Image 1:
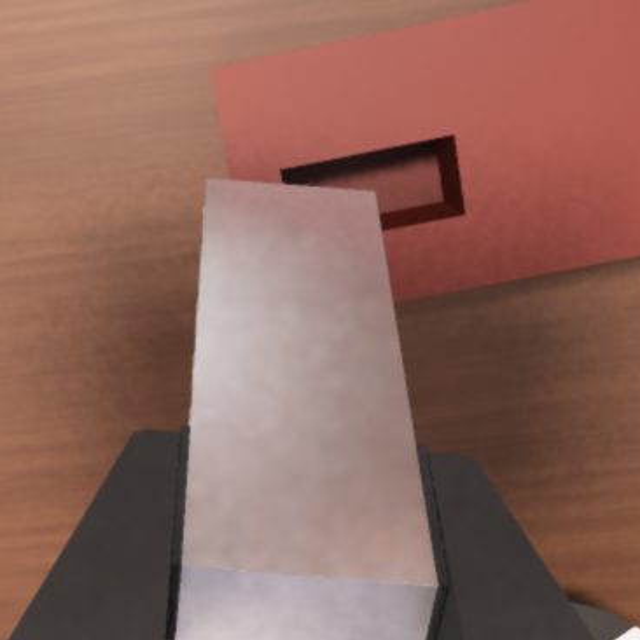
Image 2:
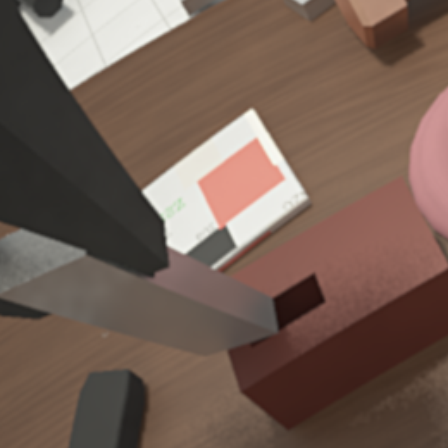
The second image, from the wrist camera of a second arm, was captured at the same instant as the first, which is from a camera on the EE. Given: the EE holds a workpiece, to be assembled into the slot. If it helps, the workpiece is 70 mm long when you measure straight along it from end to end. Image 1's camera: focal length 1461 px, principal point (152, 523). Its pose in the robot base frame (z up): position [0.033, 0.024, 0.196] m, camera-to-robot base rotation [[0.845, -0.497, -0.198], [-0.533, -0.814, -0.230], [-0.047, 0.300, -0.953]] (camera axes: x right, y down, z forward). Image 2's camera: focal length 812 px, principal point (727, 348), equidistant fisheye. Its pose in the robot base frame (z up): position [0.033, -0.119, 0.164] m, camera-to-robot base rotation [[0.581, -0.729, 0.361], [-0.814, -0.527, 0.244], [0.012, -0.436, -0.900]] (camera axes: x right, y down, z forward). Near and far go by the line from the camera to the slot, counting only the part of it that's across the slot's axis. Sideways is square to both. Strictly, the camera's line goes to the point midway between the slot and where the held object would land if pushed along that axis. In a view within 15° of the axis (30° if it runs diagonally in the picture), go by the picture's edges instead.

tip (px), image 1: (286, 217)
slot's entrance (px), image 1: (372, 192)
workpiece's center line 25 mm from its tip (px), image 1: (291, 324)
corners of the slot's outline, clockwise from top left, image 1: (279, 169), (454, 134), (465, 214), (293, 248)
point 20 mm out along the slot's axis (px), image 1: (391, 208)
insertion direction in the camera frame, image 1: [0.05, -0.30, 0.95]
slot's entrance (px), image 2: (282, 309)
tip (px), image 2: (238, 327)
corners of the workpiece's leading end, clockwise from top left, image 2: (199, 321), (272, 297), (278, 333), (205, 356)
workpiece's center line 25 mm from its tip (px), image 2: (182, 306)
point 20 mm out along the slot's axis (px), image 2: (240, 262)
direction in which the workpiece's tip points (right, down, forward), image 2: [-0.13, 0.13, 0.98]
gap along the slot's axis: 3.7 mm
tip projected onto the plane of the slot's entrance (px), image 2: (245, 334)
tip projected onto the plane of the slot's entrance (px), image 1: (285, 214)
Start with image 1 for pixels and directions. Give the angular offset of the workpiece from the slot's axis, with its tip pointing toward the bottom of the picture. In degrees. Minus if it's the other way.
-19
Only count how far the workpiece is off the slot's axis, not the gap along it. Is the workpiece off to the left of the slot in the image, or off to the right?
It's off to the left.
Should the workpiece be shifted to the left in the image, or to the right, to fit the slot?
It should be shifted to the right.
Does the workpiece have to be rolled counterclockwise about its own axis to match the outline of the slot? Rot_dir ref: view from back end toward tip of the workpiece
yes
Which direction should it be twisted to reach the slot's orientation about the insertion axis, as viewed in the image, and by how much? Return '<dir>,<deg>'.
counterclockwise,16
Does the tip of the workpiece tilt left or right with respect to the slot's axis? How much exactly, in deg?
1° right
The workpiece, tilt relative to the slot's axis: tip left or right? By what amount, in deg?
1° right
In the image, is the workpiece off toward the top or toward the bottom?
Bottom
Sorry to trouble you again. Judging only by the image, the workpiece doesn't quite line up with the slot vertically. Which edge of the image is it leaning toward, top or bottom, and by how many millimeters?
Bottom, 2.6 mm
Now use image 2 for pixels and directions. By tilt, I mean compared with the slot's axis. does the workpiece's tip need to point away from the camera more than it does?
no
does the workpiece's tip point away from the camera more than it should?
yes
